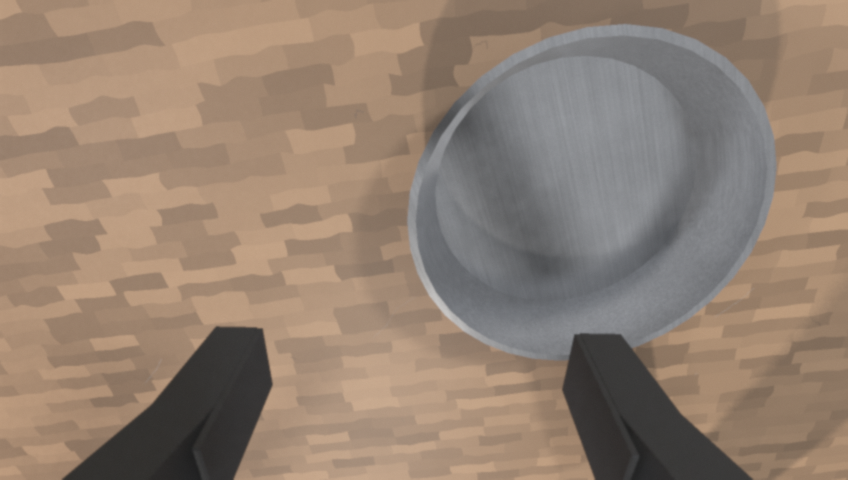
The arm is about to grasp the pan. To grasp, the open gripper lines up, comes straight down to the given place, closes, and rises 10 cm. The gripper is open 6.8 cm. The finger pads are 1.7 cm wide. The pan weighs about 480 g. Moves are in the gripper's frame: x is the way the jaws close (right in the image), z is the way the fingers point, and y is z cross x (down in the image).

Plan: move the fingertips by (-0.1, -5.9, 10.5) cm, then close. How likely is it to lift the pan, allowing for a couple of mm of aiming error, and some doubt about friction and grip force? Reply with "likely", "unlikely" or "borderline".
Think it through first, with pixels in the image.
Open fingertips: (331, 47) and (510, 51)
Their height above the table: 2.5 cm
Way in: a finger hits the pan at (519, 54).
Answer: unlikely

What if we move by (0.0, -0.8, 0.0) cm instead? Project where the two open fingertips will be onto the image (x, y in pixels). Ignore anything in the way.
(263, 328) and (573, 334)

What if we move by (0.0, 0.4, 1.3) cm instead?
(286, 333) and (550, 338)

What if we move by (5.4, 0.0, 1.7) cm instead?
(496, 316) and (755, 321)

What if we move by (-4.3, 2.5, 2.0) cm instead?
(153, 371) and (386, 375)
